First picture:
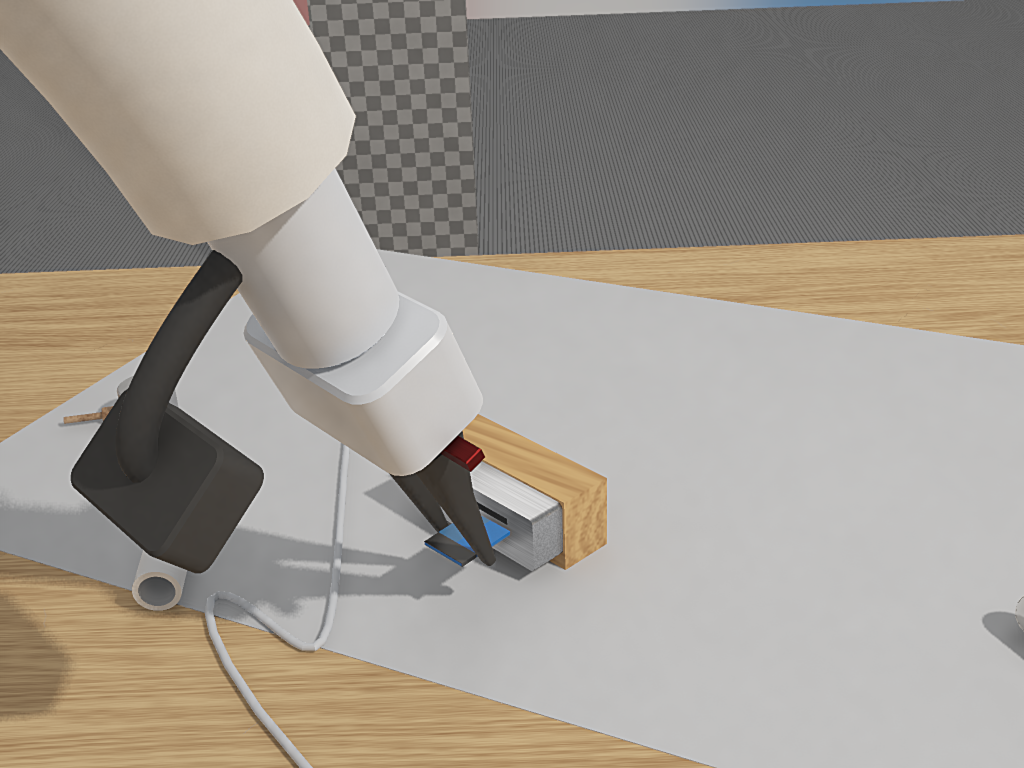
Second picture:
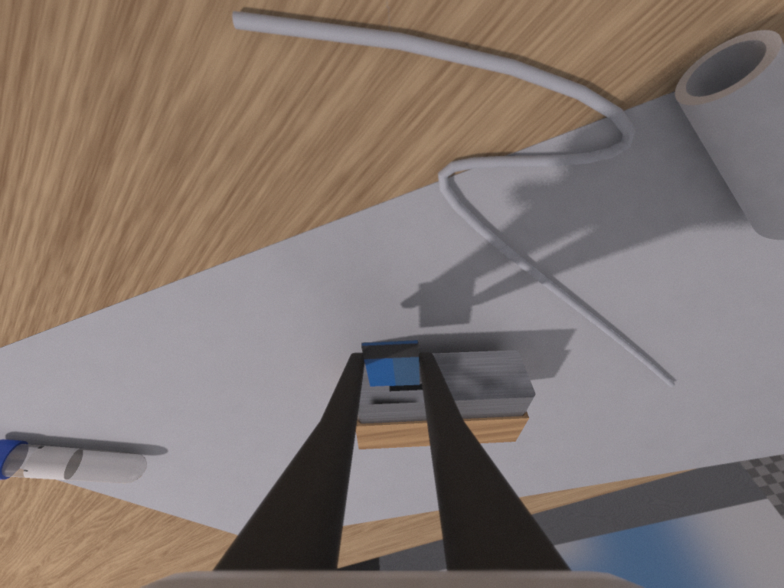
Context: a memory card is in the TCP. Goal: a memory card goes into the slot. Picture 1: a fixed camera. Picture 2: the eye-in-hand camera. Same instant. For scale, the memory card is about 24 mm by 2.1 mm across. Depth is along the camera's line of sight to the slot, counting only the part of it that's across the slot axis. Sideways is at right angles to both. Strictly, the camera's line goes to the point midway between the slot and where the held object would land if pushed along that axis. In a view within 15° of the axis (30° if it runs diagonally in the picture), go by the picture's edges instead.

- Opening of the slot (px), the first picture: [488, 511]
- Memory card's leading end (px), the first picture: [491, 522]
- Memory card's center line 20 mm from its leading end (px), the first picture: [461, 542]
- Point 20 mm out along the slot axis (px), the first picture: [457, 529]
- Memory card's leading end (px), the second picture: [394, 383]
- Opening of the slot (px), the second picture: [414, 387]
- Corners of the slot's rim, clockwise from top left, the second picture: [389, 385], [438, 382], [440, 389], [389, 391]
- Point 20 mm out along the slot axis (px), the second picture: [416, 364]
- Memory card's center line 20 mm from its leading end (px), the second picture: [391, 359]
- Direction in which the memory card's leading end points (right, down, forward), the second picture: [0.07, 0.72, 0.69]
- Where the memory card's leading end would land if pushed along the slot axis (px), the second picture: [394, 392]
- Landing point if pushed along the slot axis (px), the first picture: [503, 515]
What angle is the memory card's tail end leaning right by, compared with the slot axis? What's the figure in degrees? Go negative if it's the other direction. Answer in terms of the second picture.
-4.2
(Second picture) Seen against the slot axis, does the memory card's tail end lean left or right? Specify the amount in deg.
Left, 4.2 deg
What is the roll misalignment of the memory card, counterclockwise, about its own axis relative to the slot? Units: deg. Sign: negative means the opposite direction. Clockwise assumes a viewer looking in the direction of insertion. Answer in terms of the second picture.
-2.8
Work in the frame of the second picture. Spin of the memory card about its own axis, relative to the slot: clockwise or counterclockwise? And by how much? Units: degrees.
Clockwise, 2.8 deg
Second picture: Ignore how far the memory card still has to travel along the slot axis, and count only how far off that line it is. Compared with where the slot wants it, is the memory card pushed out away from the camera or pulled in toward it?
Pulled in
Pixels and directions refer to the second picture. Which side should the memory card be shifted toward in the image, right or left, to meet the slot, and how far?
Right, 9.8 mm
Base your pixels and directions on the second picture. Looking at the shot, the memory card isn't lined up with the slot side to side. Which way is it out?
Left
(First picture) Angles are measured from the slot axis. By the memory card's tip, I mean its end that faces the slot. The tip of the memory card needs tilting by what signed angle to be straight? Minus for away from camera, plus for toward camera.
+3.2°
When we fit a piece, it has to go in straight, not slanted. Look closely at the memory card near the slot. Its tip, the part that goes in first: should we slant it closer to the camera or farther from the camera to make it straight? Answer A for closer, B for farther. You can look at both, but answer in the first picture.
A
